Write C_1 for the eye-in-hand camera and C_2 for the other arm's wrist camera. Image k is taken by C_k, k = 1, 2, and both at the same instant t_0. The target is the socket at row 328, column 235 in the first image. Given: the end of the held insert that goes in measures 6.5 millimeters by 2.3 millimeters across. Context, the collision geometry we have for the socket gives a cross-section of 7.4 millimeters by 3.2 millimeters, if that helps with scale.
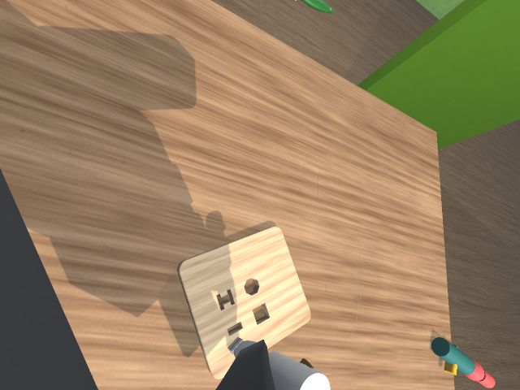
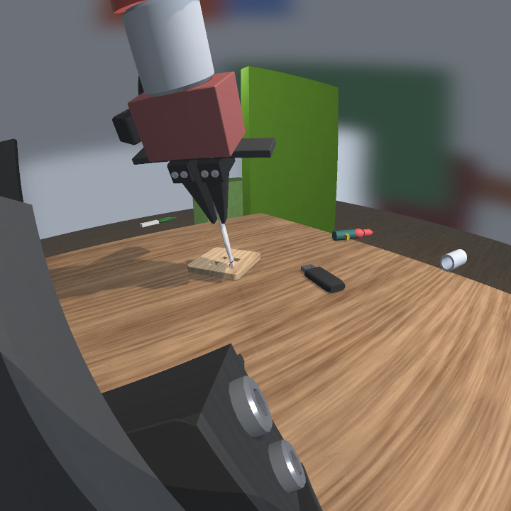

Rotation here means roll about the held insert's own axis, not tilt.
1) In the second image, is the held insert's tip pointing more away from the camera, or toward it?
Away
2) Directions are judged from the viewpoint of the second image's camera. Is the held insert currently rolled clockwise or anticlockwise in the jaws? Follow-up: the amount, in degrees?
Anticlockwise, 12°
